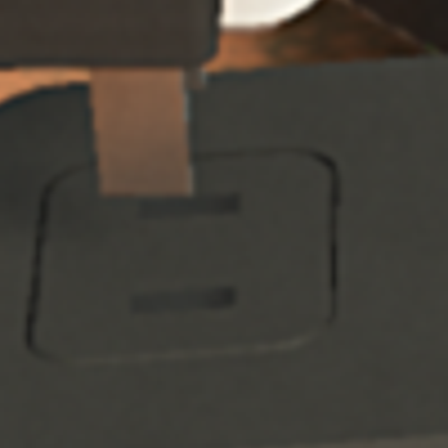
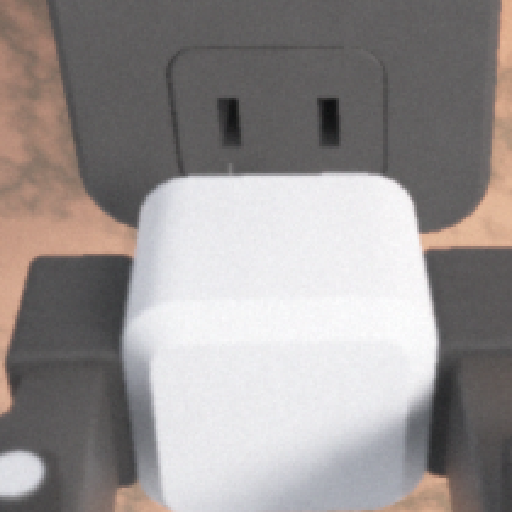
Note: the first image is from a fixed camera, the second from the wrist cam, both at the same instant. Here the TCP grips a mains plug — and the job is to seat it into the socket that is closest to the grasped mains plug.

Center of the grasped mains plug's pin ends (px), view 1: (154, 139)
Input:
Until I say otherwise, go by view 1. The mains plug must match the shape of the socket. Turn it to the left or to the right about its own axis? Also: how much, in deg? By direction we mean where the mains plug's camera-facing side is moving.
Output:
Right, 2 degrees
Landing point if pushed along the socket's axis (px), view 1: (170, 258)
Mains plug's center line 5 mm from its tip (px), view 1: (149, 84)
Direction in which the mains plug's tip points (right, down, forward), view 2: [-0.07, -0.59, 0.80]
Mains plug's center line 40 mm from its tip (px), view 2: (281, 408)
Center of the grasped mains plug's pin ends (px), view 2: (277, 177)
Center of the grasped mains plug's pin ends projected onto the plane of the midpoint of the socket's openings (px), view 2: (283, 129)
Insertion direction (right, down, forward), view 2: [0.02, -0.63, 0.78]
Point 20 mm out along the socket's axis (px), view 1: (154, 23)
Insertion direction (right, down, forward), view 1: [-0.02, 0.84, 0.53]
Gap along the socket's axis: 10.5 mm
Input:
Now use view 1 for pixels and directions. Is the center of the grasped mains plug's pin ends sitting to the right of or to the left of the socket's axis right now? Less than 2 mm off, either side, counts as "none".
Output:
none
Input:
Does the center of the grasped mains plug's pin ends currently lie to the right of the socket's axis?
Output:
No
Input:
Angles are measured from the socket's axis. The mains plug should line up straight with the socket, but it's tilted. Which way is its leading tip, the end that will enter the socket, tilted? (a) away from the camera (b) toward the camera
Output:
a
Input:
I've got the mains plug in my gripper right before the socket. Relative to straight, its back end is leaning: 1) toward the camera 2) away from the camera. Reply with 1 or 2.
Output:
1
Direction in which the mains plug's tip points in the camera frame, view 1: [-0.07, 0.79, 0.60]
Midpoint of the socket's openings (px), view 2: (279, 122)
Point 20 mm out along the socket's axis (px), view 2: (265, 218)
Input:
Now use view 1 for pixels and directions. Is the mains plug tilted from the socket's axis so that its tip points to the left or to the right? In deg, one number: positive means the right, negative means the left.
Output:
-2
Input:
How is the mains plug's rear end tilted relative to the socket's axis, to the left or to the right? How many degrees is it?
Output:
Right, 2 degrees
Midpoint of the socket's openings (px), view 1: (185, 252)
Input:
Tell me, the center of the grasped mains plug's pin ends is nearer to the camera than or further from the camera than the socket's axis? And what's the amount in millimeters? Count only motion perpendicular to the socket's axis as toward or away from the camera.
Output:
Nearer, 0.4 mm
